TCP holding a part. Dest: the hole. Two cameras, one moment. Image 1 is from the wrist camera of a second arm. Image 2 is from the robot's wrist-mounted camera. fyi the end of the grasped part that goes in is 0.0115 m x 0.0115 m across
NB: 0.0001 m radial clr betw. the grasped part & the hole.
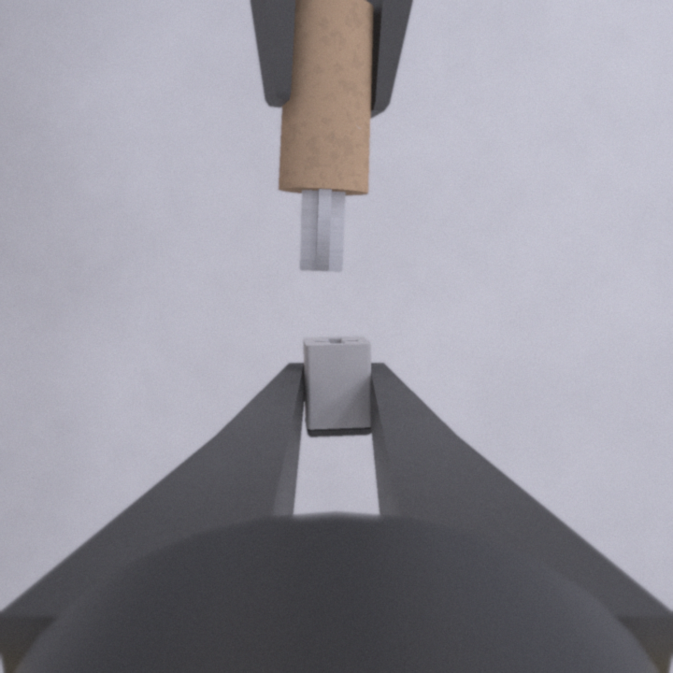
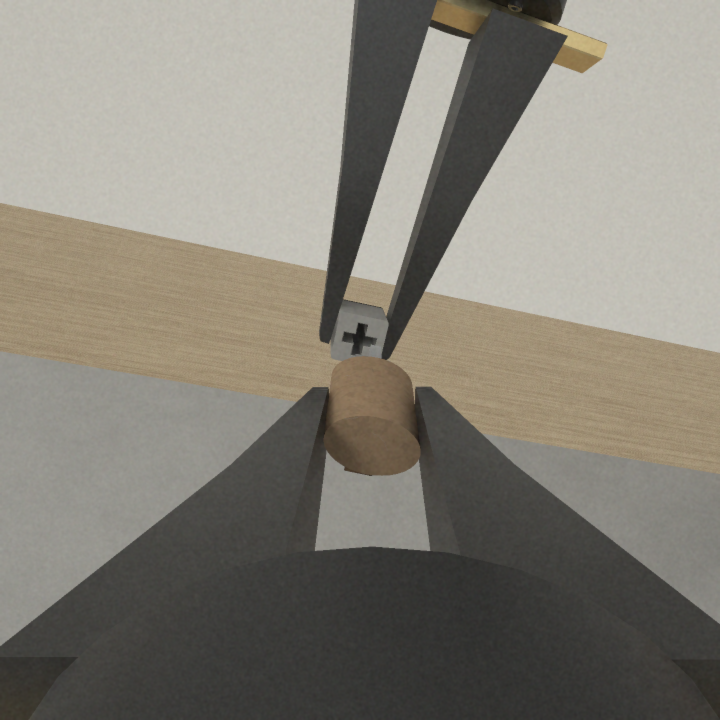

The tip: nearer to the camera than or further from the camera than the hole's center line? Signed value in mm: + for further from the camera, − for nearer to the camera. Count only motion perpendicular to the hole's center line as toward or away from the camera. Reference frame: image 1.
+1.6
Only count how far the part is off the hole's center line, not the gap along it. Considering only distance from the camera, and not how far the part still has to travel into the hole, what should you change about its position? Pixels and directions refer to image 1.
Move it closer to the camera
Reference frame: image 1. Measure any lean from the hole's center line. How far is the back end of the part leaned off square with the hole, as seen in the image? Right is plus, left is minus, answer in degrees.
3.0°
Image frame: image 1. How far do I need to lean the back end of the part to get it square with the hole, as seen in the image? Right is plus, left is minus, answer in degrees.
-3.0°
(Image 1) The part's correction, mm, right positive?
3.8 mm
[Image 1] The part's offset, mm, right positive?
-3.8 mm
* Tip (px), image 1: (320, 271)
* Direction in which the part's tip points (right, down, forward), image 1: [-0.04, 1.00, 0.09]
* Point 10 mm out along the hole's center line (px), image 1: (335, 304)
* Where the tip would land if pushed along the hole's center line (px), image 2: (368, 347)
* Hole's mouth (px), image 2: (359, 340)
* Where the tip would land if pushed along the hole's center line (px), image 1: (322, 340)
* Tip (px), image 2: (371, 361)
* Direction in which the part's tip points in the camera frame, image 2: [0.01, -0.28, 0.96]
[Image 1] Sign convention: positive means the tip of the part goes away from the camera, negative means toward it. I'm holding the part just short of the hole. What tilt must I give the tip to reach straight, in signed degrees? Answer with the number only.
1.8
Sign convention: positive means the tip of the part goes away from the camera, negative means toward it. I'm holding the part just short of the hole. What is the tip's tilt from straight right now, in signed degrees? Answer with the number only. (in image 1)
-1.8
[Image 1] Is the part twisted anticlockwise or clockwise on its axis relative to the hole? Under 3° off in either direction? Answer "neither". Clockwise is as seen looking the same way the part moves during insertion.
neither
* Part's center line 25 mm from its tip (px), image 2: (371, 386)
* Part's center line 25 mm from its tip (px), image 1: (324, 177)
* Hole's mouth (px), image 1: (335, 340)
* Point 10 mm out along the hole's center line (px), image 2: (360, 347)
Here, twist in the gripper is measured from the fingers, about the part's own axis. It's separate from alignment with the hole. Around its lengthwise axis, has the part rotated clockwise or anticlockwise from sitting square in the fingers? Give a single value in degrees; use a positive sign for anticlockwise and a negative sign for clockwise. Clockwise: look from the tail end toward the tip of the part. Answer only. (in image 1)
-12.7
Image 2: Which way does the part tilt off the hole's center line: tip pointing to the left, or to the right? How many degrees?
3.4° right
